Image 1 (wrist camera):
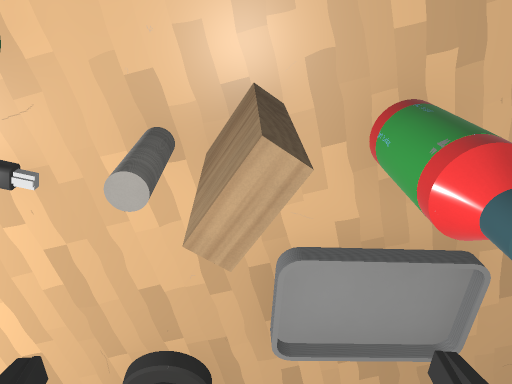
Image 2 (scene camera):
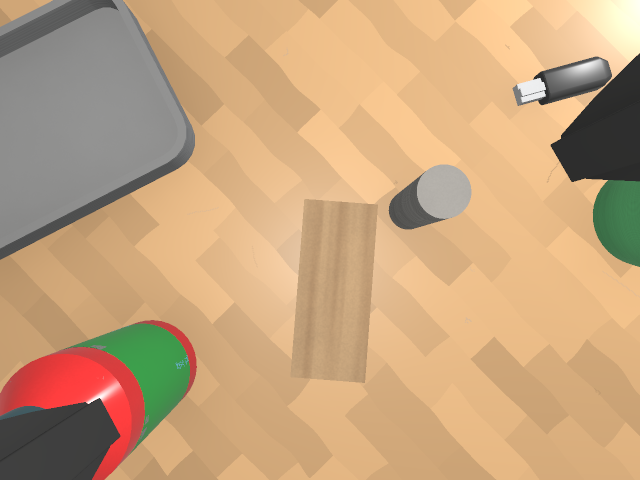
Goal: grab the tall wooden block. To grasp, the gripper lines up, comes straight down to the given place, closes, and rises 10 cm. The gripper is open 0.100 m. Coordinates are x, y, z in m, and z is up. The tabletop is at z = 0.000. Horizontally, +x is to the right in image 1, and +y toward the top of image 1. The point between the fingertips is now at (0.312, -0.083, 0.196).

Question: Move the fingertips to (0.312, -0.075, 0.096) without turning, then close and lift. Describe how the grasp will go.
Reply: It's held firmly, and lifts cleanly.

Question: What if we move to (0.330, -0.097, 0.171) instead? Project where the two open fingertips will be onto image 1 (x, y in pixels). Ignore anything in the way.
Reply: (146, 331) and (440, 327)

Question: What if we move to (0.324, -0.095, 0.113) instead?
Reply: (161, 232) and (370, 232)

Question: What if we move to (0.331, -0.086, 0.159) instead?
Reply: (152, 279) and (432, 277)

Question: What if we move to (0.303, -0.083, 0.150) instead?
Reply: (80, 259) and (350, 258)
